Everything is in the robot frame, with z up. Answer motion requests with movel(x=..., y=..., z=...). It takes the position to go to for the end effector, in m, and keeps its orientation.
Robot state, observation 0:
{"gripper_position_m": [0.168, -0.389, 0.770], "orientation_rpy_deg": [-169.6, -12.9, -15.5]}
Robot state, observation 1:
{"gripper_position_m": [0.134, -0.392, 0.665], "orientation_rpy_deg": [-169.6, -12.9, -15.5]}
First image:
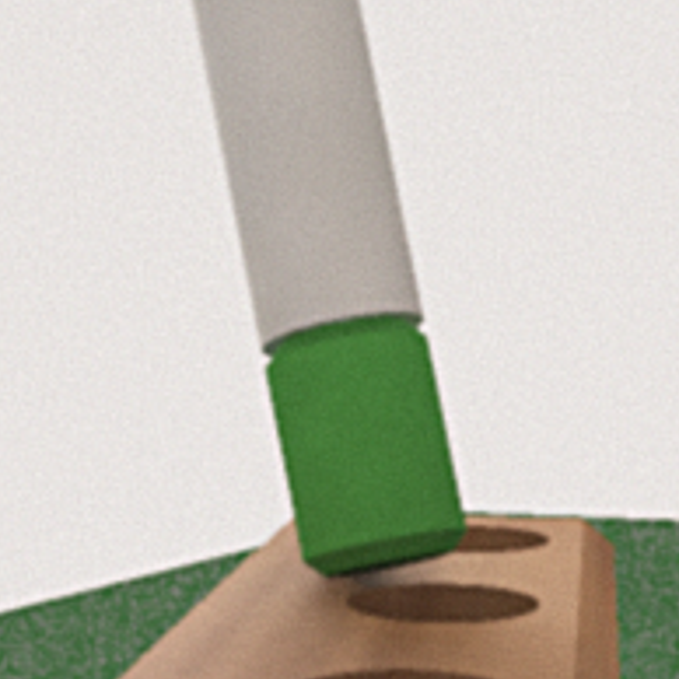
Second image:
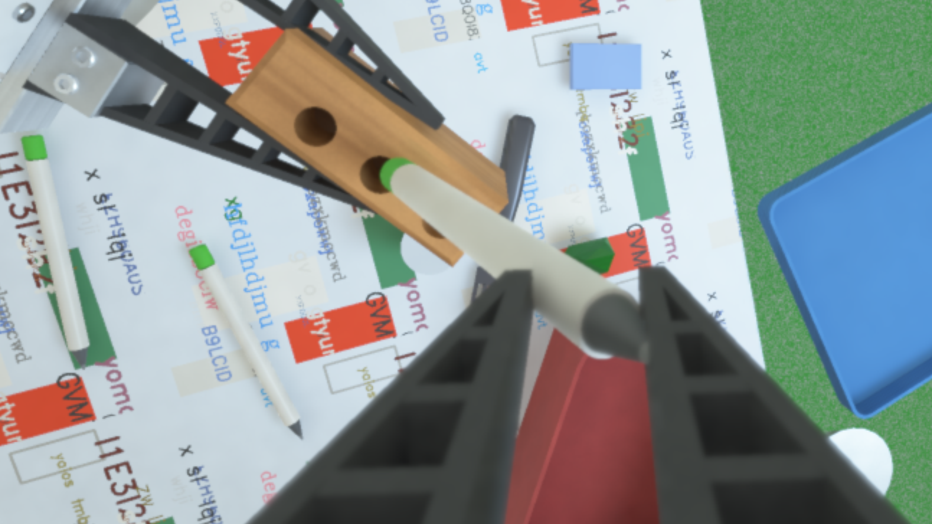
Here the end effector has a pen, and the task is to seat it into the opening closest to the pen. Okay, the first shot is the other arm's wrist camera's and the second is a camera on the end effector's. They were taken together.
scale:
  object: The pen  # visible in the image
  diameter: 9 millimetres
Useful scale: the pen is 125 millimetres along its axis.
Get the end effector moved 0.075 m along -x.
movel(x=0.059, y=-0.392, z=0.665)
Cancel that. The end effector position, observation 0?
[0.168, -0.389, 0.770]
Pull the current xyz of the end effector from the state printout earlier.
[0.134, -0.392, 0.665]
